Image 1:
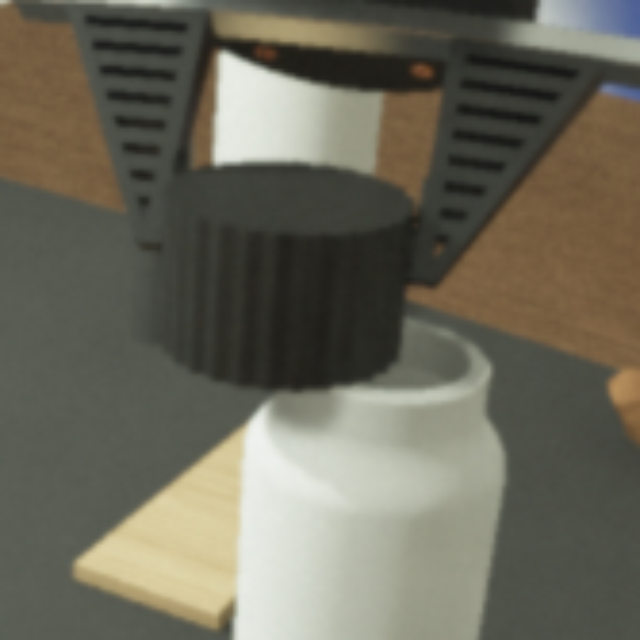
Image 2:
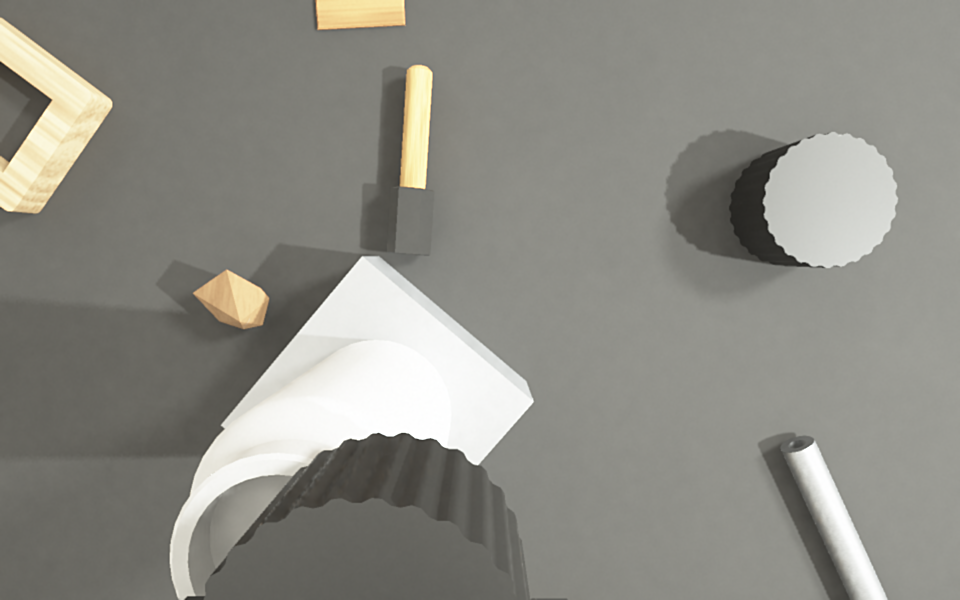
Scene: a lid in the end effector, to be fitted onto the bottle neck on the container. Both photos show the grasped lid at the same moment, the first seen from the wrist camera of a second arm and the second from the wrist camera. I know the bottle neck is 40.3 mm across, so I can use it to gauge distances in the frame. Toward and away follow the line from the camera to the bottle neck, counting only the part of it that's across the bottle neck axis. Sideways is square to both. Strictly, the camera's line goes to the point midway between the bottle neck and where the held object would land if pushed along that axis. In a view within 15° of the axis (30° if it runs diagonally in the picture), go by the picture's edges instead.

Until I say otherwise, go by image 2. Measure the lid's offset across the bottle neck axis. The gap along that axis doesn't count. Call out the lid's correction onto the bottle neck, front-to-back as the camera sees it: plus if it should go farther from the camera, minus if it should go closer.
+9.8 mm

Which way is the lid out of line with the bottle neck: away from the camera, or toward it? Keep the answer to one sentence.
It is out of line toward the camera.

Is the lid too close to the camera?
Yes.

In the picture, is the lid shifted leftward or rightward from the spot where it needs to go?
It's shifted rightward.
